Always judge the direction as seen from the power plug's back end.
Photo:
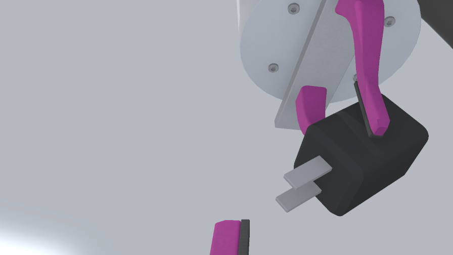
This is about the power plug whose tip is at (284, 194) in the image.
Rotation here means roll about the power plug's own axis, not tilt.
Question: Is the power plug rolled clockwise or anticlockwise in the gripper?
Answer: Clockwise

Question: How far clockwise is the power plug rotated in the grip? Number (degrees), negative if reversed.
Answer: 5
